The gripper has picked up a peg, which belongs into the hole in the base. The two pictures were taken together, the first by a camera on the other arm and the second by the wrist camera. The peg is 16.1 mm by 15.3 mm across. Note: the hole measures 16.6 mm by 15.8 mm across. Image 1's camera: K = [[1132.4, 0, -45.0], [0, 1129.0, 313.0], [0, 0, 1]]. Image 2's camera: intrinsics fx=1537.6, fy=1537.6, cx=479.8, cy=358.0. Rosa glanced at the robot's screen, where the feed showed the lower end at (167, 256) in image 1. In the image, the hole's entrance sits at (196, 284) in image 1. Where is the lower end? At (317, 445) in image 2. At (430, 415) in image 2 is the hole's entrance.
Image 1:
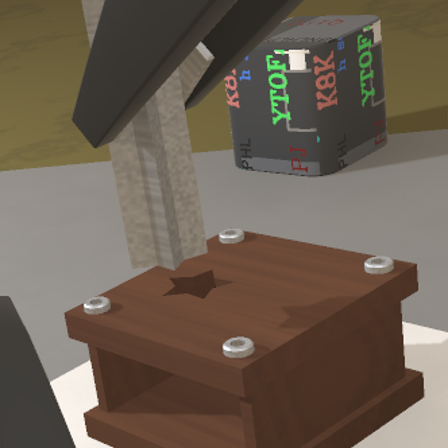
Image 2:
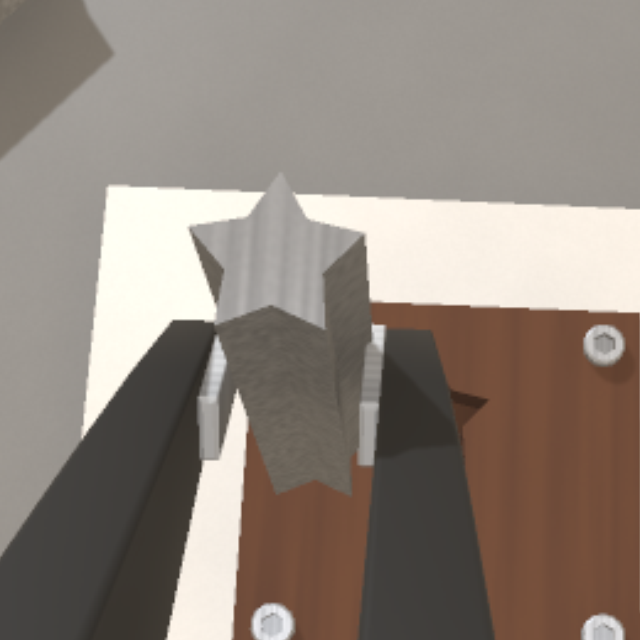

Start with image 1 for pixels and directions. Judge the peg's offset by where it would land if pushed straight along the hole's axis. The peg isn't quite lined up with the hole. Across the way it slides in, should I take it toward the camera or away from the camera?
away

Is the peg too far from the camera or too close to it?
Too close to the camera, by 16 mm.

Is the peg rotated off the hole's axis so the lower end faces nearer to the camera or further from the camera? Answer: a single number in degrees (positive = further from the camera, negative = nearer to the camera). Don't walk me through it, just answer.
-1

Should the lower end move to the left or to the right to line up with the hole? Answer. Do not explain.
Right

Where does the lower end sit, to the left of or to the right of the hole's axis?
Left

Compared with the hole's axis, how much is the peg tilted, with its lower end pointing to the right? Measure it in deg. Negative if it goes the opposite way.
1
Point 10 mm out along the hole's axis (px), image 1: (190, 244)
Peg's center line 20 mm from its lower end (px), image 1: (152, 167)
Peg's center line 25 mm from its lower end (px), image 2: (305, 390)
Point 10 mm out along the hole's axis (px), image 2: (432, 397)
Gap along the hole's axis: 14 mm
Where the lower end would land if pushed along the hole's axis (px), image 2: (322, 468)
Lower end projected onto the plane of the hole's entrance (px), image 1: (176, 317)
